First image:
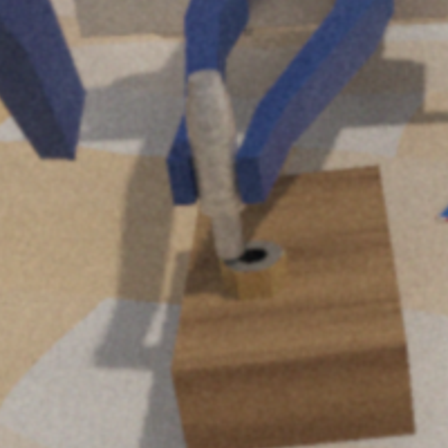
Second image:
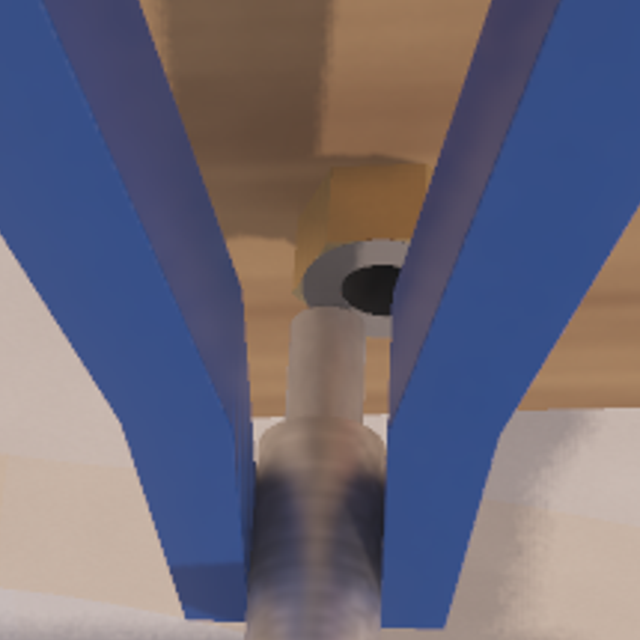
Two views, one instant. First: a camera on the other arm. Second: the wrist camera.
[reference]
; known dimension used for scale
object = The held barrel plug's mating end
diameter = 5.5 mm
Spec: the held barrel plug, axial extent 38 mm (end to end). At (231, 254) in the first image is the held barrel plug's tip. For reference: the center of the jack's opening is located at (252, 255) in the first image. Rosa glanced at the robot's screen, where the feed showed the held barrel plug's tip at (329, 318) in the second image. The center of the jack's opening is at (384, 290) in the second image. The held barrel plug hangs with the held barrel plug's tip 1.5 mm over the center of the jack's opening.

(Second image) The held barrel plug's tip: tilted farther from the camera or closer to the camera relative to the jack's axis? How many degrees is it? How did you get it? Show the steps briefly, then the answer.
Tip at (329, 318)
20 mm back along its center line: (316, 563)
If it were straight, that would be at (312, 563)
The difference has a component of 0.0 px farther from the camera
At about 6.92 px/mm, that's 0.0 / 6.92 = 0.0 mm
Its tail end leans asin(0.0 / 20) = 0° that way
Answer: 0°

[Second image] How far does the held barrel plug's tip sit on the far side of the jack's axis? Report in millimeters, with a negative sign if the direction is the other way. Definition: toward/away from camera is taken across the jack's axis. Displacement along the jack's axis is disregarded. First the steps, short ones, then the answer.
The second image: tip at (329, 318), jack at (384, 290)
The first image: tip at (231, 254), jack at (252, 255)
Let g be the gap along the axis, d the offset away from the second image's camera, and s the offset to the right in the second image
s ≈ -3.8 mm
In the second image it looks 2.2 mm out along the axis: 0.81 g + 0.58 d + 0.01 s = 2.2
In the first image it looks 0.9 mm out along the axis: 0.87 g - 0.48 d - 0.14 s = 0.9
Solving: g = 1.4 mm, d = 1.8 mm
Answer: 1.8

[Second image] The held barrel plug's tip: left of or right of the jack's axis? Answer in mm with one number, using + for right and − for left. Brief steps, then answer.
Tip at (329, 318), jack at (384, 290)
Gap along the axis ≈ 1.5 mm
Pushed straight in, it lands at (330, 302)
Its miss has a component of 53.2 px left
Scale that way ≈ 13.88 px/mm
Offset = 53.2 / 13.88 = 3.8 mm
Answer: -3.8
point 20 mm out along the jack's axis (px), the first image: (238, 166)
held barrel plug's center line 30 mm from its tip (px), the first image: (209, 116)
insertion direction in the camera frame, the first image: [0.11, 0.90, 0.42]
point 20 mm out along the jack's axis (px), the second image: (371, 534)
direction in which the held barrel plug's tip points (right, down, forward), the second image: [0.04, -0.89, 0.46]
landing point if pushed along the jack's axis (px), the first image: (232, 261)

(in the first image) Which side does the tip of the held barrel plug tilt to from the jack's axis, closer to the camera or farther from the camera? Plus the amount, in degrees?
0°

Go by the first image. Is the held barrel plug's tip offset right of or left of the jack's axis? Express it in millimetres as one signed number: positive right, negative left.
-4.2

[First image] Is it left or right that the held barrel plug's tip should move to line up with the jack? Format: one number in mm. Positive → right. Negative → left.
4.2
